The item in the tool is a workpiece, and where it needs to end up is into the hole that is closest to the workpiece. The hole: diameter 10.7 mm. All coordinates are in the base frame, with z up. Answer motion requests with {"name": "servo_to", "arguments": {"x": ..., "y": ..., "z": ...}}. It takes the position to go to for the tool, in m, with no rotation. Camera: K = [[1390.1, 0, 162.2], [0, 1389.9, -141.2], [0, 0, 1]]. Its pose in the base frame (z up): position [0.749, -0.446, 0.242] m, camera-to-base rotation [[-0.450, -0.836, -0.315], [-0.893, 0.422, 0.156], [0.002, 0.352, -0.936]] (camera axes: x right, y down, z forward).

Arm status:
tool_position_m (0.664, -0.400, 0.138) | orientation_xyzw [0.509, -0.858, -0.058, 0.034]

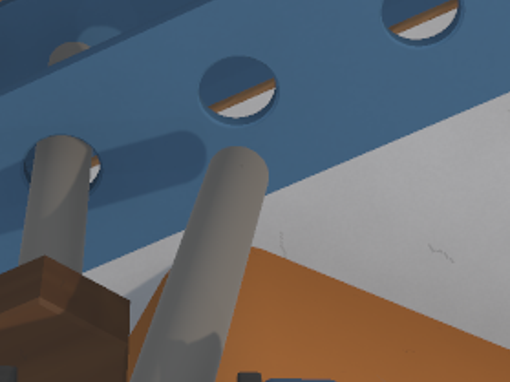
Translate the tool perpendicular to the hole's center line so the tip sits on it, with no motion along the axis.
{"name": "servo_to", "arguments": {"x": 0.669, "y": -0.403, "z": 0.138}}
